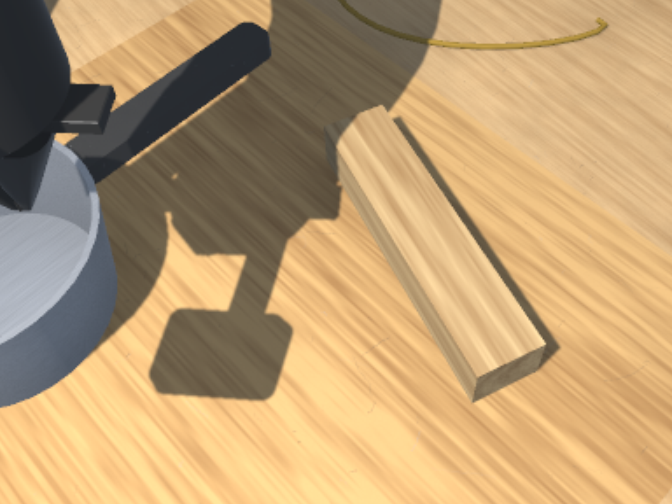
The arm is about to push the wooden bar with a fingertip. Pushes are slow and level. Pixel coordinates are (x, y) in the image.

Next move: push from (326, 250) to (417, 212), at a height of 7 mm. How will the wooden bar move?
It slides, and turns clockwise by about 30° (seen from above).
